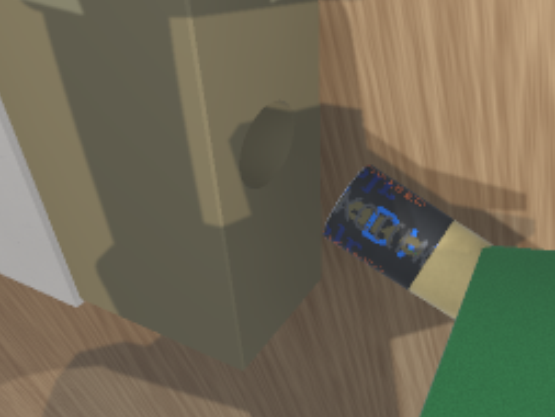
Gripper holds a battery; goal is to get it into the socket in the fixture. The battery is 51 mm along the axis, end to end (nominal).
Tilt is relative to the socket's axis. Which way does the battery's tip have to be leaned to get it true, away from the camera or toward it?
Away
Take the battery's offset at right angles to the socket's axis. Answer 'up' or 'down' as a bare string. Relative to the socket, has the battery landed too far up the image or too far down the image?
down
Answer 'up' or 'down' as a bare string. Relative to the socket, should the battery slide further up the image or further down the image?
up
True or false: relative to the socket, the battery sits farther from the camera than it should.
True
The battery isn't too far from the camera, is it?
Yes, it is.
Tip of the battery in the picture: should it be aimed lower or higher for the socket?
lower
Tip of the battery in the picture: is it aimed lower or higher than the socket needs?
higher
